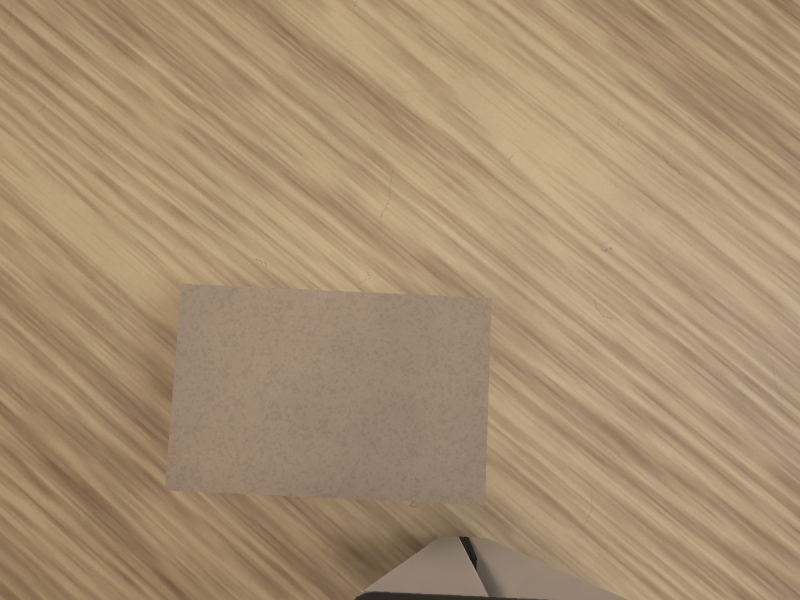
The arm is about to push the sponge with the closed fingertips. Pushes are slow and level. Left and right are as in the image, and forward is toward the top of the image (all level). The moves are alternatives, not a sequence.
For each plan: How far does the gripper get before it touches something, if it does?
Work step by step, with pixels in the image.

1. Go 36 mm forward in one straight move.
Path of the gripper's tip: [463, 555] to [463, 452]
Height above the table: 4 mm to 4 mm
After 15 mm, a finger hits the sponge at [463, 502].
Answer: About 15 mm

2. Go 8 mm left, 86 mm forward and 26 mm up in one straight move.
Path of the gripper's tip: [463, 555] to [444, 307]
Height above the table: 4 mm to 31 mm
After 16 mm, a finger hits the sponge at [485, 503].
Answer: About 16 mm
